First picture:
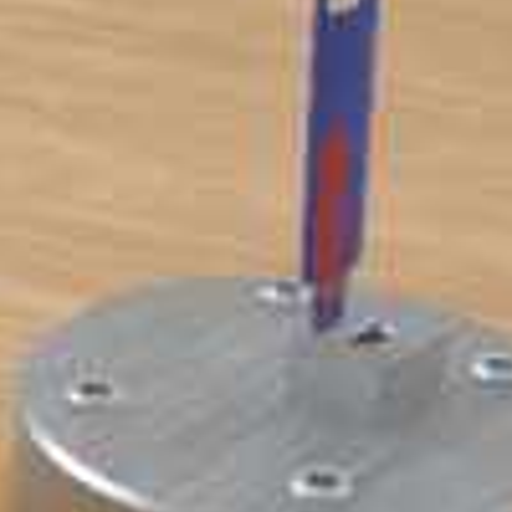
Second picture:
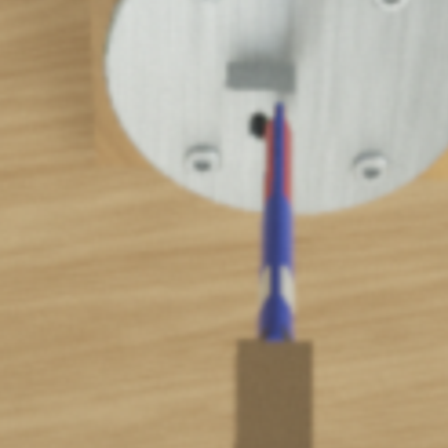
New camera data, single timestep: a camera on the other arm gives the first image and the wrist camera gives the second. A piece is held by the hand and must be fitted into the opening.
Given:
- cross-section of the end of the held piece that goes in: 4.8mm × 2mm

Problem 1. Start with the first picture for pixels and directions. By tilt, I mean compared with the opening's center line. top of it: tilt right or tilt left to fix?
right

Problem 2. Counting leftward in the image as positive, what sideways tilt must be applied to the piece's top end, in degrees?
-2°

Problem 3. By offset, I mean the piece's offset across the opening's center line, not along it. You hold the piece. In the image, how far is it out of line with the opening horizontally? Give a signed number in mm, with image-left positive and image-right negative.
+5 mm

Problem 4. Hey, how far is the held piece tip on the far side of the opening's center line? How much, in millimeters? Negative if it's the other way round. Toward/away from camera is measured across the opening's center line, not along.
-2

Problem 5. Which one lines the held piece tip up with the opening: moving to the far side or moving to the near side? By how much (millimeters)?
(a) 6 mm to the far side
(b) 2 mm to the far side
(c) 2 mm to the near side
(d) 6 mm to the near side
b

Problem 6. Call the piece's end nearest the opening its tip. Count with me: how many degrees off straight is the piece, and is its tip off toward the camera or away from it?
5 degrees, away from the camera.

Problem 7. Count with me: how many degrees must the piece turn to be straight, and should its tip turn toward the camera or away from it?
5 degrees, toward the camera.

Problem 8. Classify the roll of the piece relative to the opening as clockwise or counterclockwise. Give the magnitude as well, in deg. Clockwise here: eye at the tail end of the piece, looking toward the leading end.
Hard to tell from this view: somewhere between 11 degrees clockwise and 22 degrees counterclockwise. A closer look or another angle would help.

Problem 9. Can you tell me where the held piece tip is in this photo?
(327, 322)

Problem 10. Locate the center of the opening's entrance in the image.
(370, 335)

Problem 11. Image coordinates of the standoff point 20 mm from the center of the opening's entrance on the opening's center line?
(391, 154)

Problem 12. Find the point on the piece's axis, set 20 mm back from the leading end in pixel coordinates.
(338, 145)

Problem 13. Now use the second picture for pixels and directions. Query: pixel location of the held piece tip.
(279, 115)

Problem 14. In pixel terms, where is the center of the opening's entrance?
(258, 126)

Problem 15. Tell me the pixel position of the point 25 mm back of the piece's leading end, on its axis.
(277, 233)

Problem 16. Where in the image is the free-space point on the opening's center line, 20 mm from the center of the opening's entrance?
(256, 227)

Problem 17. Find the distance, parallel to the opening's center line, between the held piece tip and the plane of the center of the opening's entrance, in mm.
2 mm

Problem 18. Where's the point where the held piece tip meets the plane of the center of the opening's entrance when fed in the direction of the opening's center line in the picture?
(279, 107)

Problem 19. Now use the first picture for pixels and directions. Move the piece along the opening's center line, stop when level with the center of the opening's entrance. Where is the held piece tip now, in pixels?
(325, 338)
